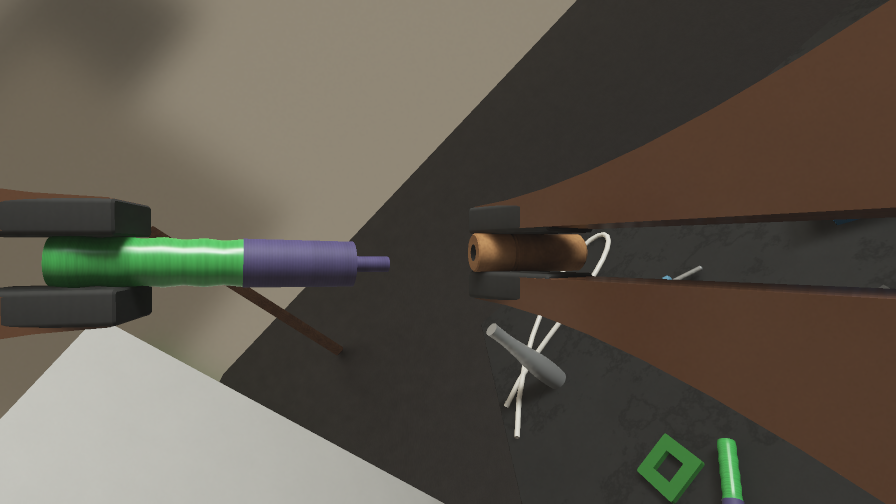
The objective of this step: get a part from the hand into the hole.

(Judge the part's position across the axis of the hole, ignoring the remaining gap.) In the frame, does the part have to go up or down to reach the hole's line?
It has to go up in the frame.

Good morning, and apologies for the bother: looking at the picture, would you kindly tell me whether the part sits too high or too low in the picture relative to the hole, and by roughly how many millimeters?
Too low, by 3.2 mm

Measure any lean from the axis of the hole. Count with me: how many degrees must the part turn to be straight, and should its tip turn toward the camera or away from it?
8 degrees, toward the camera.
